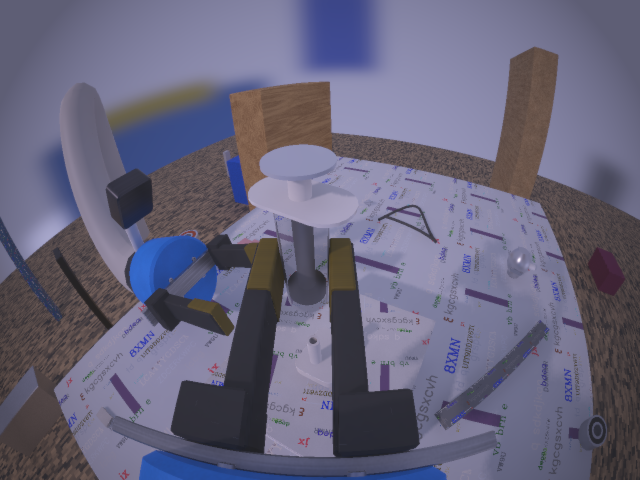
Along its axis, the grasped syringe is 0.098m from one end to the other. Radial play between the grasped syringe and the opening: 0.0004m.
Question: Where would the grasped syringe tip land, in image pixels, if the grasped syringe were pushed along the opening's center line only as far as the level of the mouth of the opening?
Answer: (312, 332)
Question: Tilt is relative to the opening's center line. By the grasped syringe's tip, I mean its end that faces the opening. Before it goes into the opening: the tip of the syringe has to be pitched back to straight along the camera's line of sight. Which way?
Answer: Toward the lens
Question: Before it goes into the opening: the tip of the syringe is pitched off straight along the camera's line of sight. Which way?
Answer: Away from the lens
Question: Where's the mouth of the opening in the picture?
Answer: (313, 340)
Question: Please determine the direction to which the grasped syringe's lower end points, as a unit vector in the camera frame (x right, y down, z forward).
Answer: [0.01, 0.71, 0.70]
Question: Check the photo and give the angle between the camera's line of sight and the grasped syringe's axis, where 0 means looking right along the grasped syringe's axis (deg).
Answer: 31°
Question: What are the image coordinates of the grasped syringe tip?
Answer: (310, 314)
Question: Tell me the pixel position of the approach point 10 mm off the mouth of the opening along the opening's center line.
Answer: (311, 332)
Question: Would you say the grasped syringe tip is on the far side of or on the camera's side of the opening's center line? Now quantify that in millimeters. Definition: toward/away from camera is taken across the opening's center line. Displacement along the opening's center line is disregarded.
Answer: far side, 6 mm
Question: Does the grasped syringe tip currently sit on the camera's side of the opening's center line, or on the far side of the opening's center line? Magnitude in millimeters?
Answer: far side, 6 mm
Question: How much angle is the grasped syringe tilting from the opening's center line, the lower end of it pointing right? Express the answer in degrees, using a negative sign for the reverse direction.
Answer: -1
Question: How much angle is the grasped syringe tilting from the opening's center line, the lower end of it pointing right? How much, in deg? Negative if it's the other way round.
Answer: -1
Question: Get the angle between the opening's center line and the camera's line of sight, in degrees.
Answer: 32°
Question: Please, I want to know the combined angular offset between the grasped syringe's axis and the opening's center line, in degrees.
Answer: 6°
